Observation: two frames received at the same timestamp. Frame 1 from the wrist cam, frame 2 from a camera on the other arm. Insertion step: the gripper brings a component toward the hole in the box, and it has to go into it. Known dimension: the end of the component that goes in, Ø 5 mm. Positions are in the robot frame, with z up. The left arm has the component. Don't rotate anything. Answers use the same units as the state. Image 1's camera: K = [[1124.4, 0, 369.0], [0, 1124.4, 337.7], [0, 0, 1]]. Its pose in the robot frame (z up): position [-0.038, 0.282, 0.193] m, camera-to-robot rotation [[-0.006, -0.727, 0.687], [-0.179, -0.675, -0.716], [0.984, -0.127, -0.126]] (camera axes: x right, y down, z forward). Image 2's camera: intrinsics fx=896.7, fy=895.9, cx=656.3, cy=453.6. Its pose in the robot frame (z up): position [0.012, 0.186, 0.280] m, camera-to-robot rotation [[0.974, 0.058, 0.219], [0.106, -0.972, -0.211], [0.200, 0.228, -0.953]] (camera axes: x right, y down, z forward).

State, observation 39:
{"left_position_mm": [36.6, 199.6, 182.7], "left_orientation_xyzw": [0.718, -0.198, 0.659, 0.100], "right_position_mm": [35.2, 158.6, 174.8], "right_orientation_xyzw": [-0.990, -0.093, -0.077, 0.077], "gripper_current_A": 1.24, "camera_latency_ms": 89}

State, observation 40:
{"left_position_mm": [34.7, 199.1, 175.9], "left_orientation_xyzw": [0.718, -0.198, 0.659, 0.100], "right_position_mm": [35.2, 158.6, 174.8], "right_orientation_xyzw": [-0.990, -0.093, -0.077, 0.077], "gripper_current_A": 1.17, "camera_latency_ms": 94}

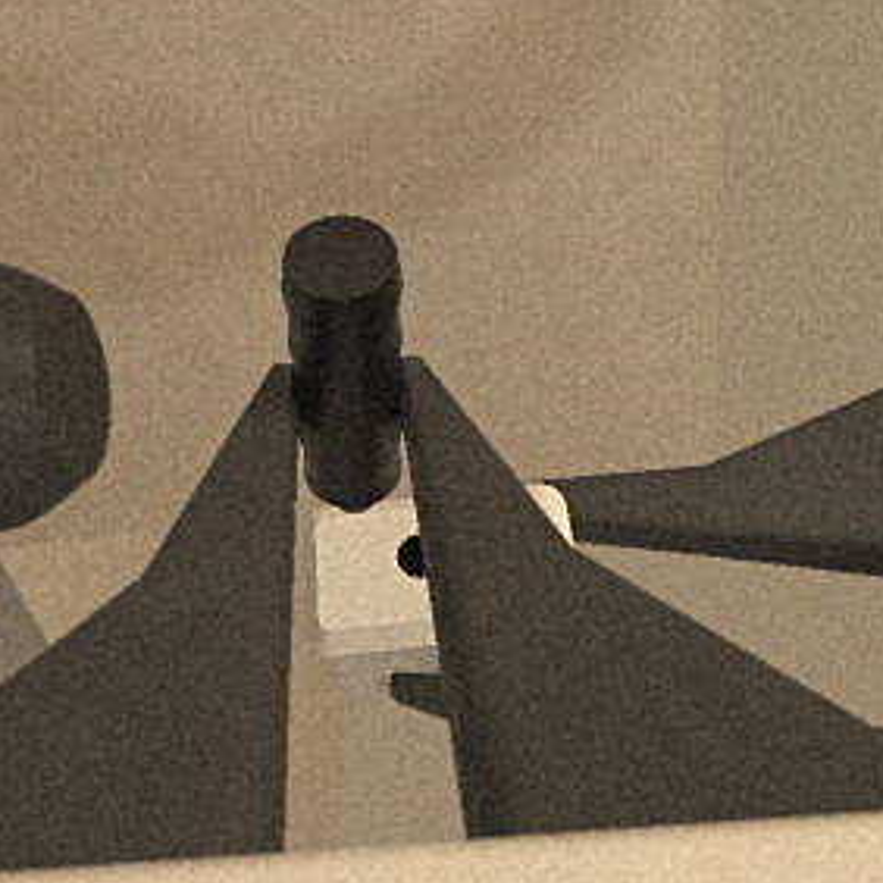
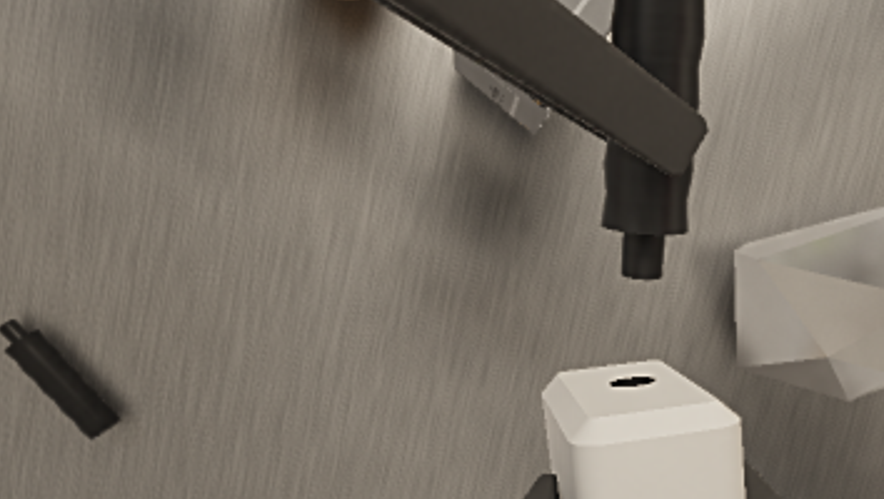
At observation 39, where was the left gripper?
[36.6, 199.6, 182.7]
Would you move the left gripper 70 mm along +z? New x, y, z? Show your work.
Now at [34.7, 199.1, 175.9]
Move by [0.0, 0.0, 70.0]
x: 34.7 + 0.0 = 34.7
y: 199.1 + 0.0 = 199.1
z: 175.9 + 70.0 = 245.9
So: [34.7, 199.1, 245.9]
